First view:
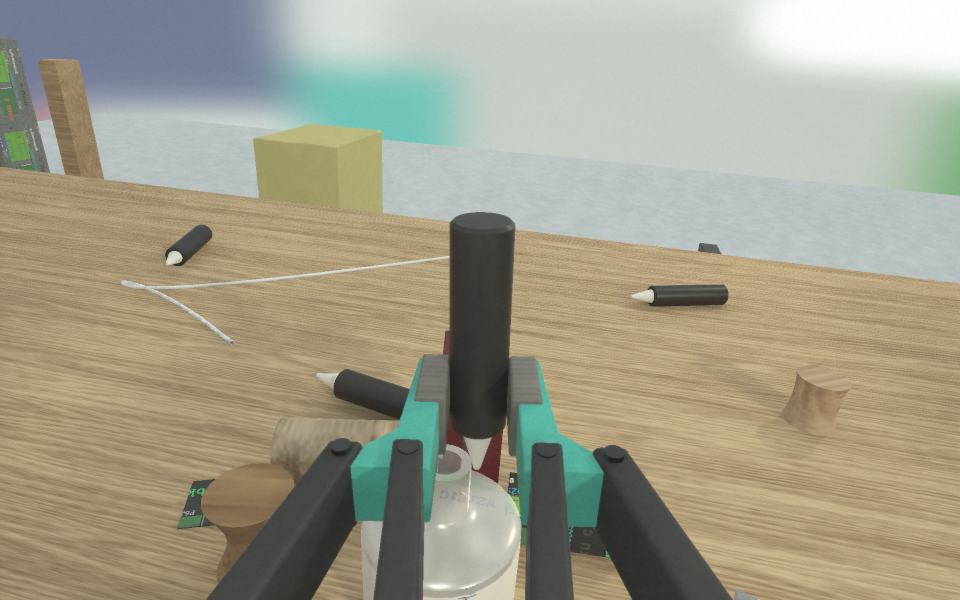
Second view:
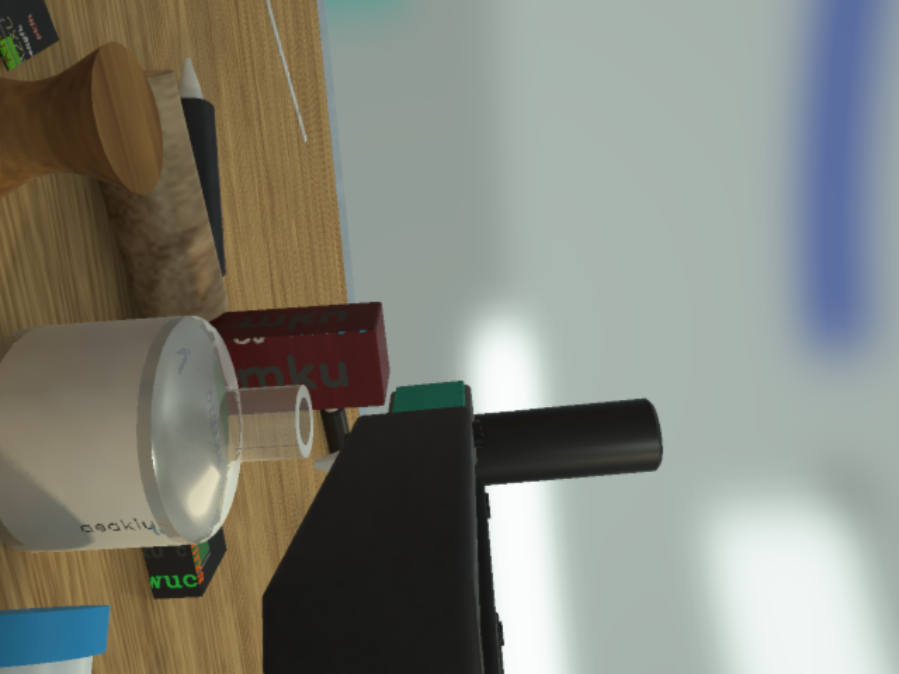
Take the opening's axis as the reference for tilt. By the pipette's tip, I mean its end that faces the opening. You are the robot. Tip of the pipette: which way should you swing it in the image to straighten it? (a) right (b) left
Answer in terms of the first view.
b
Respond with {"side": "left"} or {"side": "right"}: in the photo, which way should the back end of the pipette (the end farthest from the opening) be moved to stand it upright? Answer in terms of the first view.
{"side": "right"}
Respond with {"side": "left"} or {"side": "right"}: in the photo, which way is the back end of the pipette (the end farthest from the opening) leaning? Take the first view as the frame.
{"side": "left"}
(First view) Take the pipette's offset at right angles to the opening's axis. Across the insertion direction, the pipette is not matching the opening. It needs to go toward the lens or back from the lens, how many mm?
Back from the lens, 3.3 mm.
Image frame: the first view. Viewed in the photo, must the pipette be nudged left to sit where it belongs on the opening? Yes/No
Yes
